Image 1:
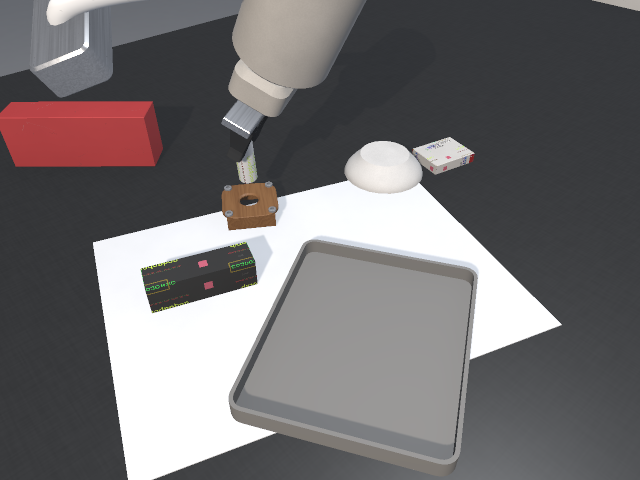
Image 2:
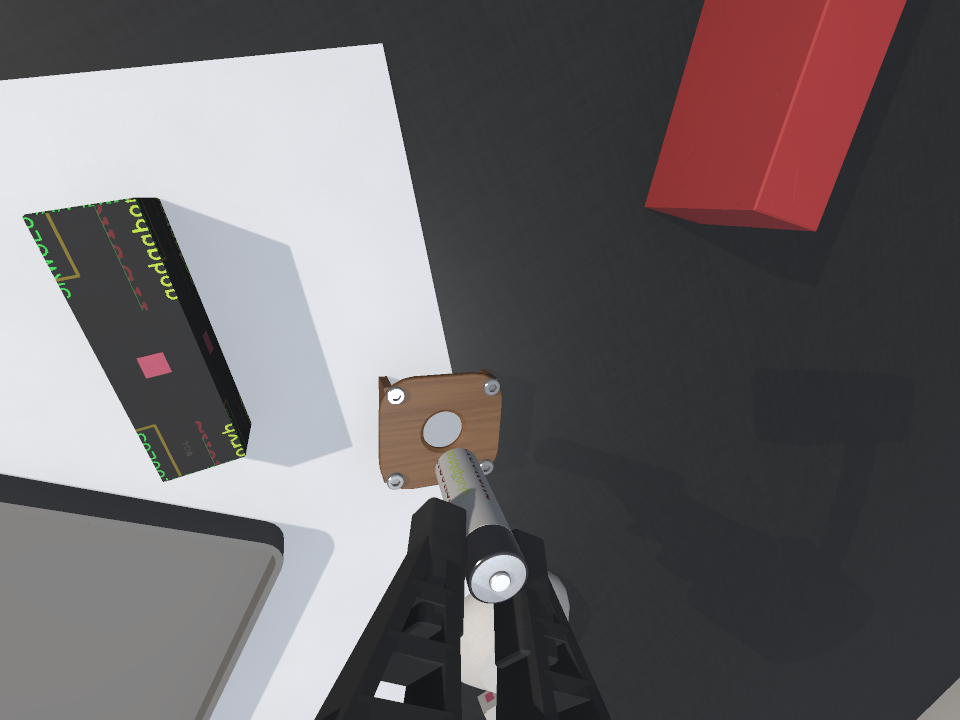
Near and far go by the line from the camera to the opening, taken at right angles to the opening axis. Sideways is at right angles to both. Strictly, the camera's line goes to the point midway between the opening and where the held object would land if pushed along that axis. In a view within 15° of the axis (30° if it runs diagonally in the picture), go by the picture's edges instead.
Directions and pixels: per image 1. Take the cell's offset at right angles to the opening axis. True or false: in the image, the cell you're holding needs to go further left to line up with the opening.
True
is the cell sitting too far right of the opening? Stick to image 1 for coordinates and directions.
yes
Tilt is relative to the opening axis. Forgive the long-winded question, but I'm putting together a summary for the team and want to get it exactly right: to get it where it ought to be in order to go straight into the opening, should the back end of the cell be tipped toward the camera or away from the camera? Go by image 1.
Away
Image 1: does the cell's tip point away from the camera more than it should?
yes
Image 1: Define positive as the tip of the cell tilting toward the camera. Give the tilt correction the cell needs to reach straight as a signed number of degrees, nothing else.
7
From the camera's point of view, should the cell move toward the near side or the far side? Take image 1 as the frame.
Toward the far side.
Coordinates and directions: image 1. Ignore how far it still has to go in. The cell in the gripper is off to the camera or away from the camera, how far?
To the camera, 2 mm.
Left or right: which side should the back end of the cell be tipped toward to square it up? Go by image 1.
Right
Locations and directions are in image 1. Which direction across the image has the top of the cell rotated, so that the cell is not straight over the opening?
Left
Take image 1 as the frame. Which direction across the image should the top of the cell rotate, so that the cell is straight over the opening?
Right
